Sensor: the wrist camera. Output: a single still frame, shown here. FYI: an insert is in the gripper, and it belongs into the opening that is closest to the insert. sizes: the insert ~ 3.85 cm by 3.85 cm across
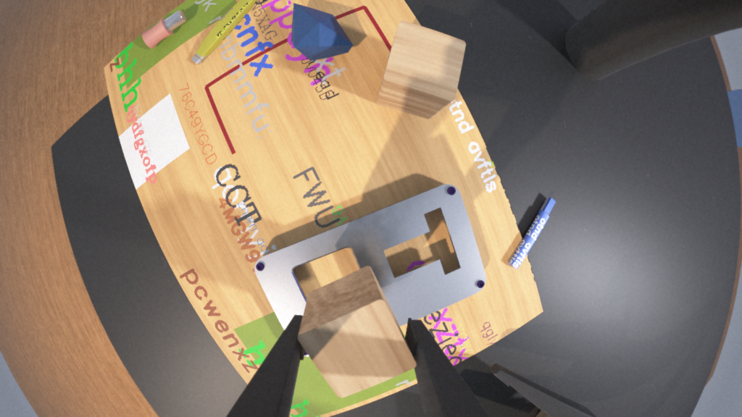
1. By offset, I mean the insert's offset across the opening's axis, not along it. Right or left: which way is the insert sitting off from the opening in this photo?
right
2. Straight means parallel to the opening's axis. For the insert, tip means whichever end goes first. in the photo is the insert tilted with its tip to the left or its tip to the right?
left
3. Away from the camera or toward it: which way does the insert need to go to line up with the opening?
toward
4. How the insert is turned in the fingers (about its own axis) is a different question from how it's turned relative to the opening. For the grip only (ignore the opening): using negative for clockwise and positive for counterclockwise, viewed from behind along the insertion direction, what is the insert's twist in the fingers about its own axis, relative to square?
29°
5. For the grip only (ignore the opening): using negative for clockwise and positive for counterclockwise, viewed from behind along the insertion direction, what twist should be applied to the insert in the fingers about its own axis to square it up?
-29°
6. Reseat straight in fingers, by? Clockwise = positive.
+29°
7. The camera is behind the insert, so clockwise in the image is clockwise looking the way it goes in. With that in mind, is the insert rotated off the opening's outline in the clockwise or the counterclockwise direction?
It's rotated off in the counterclockwise direction.
